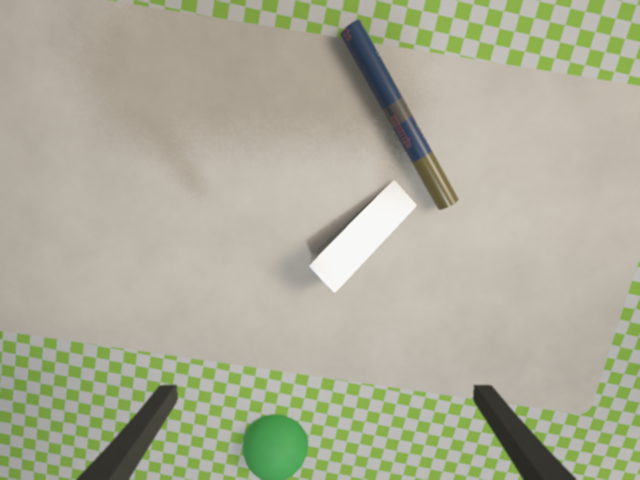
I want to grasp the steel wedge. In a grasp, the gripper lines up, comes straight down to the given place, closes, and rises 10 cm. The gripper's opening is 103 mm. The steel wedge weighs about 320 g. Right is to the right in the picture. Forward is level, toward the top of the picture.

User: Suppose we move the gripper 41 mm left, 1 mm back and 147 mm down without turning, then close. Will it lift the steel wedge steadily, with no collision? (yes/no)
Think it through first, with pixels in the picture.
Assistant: Open fingertips: (198, 275) and (338, 275)
Their height above the table: 17 mm
Way in: a finger hits the steel wedge at (338, 285).
Answer: no

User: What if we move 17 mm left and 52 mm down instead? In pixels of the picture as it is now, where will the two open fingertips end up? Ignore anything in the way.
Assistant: (183, 328) and (395, 328)

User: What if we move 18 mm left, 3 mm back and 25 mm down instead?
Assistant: (158, 363) and (405, 362)

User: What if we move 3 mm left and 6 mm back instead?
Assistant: (171, 406) and (464, 406)

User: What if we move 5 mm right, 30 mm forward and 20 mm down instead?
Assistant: (205, 292) and (472, 291)

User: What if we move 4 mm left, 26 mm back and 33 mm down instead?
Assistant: (200, 400) and (430, 400)

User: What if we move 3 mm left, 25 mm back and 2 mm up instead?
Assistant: (171, 458) and (461, 458)

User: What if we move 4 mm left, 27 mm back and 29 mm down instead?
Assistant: (197, 408) and (432, 408)
